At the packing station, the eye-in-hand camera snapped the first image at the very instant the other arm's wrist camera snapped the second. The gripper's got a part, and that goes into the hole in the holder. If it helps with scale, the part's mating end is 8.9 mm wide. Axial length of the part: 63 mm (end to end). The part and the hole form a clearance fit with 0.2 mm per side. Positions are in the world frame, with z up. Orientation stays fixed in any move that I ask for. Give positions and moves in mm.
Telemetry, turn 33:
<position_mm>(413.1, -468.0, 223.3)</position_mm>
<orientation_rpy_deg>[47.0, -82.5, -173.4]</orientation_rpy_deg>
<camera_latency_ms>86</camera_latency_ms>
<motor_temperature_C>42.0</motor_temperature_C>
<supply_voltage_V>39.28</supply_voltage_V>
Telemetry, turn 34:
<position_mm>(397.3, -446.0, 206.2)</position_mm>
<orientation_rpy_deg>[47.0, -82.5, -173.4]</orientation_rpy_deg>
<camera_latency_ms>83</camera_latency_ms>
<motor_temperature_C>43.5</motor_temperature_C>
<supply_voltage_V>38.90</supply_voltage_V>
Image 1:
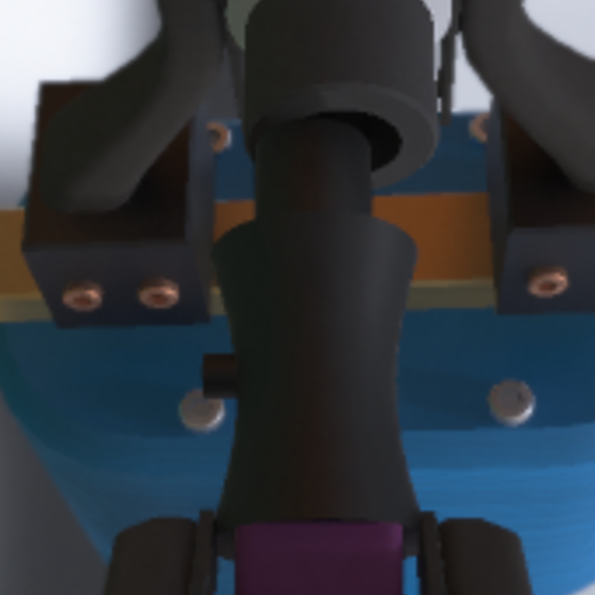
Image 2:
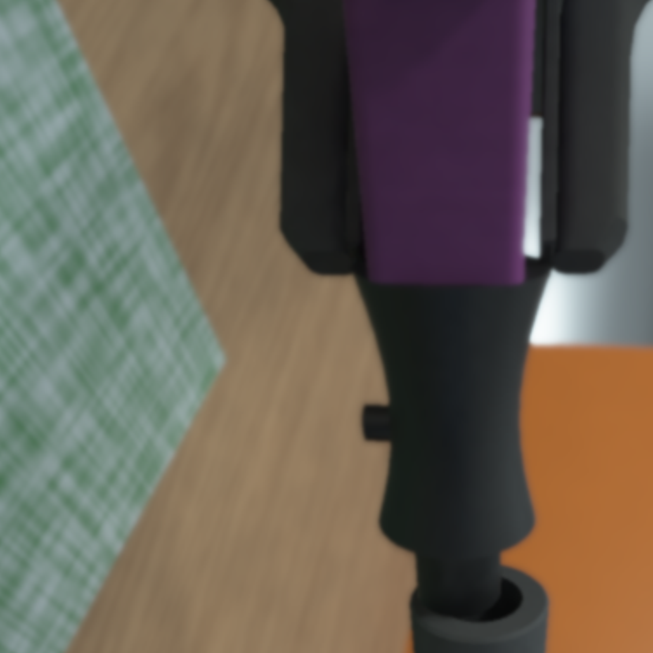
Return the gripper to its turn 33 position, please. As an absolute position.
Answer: (413.1, -468.0, 223.3)
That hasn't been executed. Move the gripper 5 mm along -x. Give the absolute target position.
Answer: (392.3, -446.0, 206.2)
